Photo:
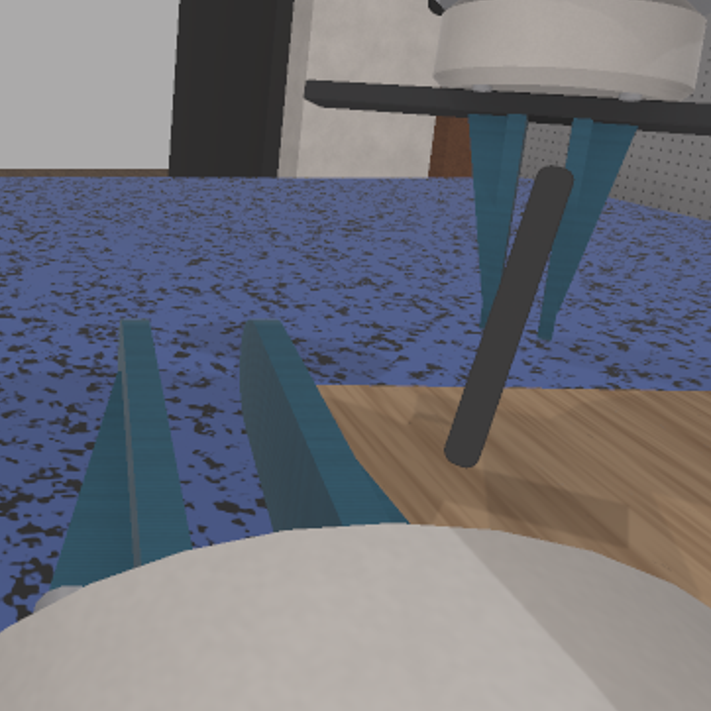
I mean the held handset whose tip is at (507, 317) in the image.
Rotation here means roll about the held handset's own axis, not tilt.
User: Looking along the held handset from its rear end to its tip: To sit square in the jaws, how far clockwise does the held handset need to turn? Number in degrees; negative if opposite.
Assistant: 8

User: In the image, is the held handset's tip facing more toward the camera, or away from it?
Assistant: Toward
